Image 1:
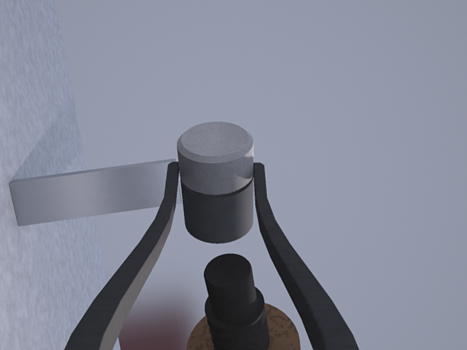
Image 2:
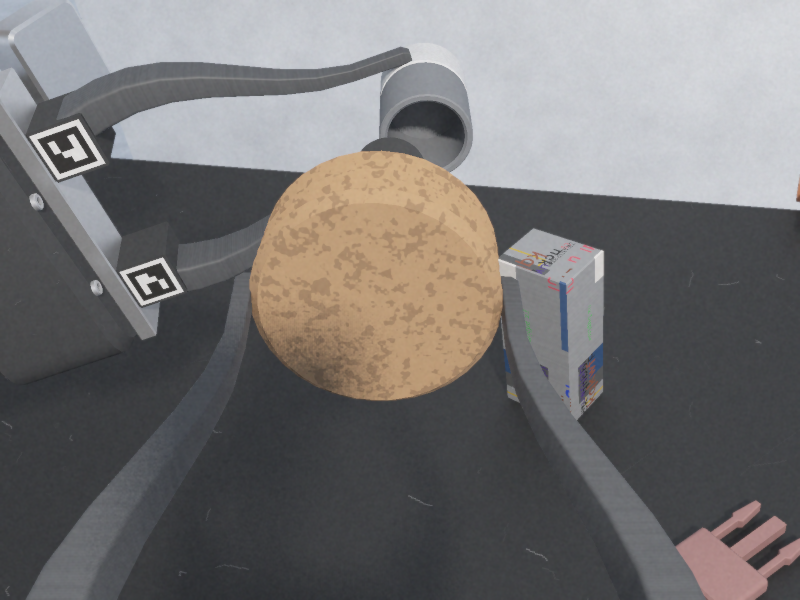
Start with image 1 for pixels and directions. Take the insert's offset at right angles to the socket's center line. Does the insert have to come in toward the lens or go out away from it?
out
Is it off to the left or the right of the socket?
right
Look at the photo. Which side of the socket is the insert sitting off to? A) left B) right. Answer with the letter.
B
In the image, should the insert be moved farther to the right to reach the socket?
No
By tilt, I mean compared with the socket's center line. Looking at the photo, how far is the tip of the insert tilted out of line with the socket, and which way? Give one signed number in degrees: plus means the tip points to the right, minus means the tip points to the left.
-6°
